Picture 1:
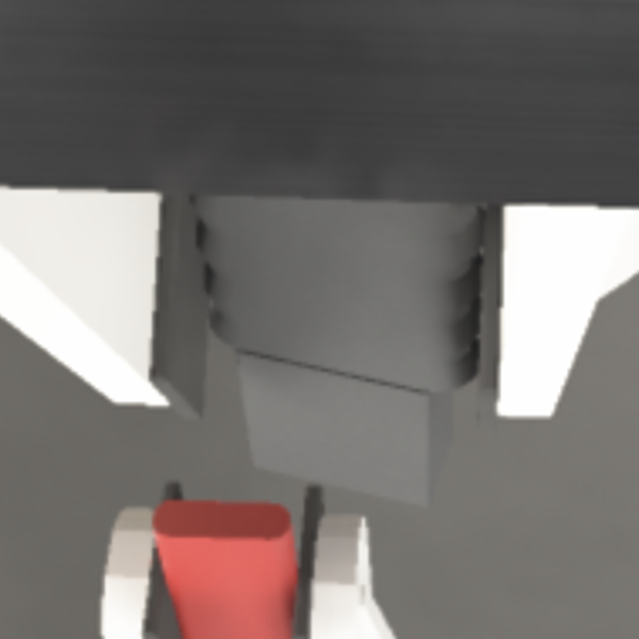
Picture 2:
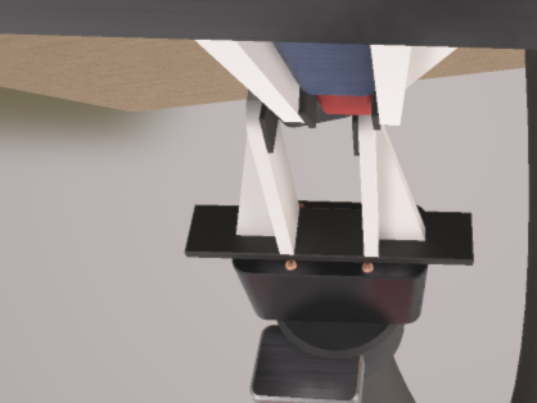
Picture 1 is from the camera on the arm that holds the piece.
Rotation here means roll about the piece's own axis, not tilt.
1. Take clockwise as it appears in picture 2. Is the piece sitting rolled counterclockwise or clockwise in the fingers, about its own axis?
counterclockwise
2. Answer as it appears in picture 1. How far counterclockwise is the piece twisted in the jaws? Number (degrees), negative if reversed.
-13
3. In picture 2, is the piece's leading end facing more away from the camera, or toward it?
toward
